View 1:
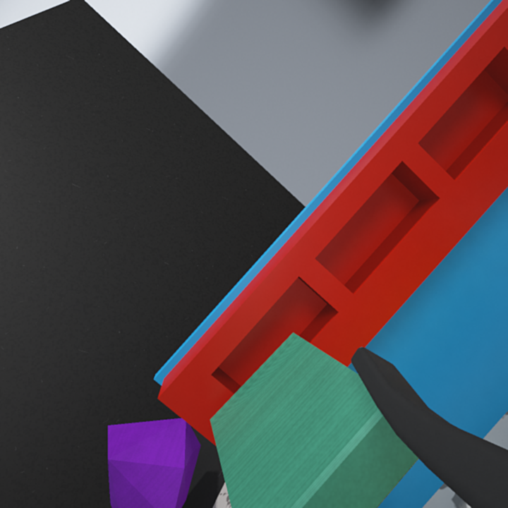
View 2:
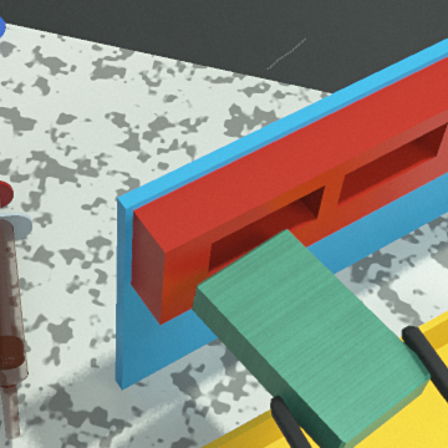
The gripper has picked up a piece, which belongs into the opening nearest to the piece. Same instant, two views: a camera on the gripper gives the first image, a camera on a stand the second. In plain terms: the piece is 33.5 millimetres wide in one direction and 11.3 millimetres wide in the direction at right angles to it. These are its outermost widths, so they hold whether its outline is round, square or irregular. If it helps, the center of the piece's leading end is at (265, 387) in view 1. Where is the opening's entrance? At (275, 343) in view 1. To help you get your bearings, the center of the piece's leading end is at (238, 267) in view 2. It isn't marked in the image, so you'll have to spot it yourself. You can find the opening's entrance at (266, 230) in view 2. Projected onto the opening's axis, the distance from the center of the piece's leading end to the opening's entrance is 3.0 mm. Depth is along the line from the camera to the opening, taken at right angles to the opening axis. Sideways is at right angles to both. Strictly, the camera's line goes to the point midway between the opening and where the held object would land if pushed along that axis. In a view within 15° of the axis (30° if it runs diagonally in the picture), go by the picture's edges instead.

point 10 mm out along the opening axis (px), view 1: (280, 353)
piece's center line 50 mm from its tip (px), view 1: (330, 479)
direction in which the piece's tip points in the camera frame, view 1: [-0.20, 0.00, 0.98]
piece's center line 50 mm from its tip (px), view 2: (367, 399)
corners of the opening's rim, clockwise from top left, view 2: (211, 243), (325, 185), (317, 218), (207, 276)
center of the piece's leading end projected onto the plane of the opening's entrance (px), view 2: (231, 259)
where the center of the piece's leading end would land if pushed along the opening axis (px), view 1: (263, 383)
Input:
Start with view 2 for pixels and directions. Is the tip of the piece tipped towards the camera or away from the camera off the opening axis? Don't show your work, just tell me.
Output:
towards
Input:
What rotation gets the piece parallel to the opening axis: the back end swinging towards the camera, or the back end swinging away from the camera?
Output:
towards
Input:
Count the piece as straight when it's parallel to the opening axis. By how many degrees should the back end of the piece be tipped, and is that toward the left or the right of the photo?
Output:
5°, toward the left.
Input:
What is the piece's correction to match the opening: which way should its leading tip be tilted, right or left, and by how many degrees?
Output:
Right, 5 degrees
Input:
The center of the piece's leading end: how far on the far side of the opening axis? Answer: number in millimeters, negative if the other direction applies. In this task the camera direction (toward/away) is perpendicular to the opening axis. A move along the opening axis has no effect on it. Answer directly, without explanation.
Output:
0
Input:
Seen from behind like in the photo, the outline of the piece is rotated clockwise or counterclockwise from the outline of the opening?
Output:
clockwise
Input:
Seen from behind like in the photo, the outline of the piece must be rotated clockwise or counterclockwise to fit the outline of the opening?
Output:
counterclockwise
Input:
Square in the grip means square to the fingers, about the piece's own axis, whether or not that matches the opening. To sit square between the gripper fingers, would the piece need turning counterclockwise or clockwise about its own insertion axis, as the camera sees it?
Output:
Counterclockwise
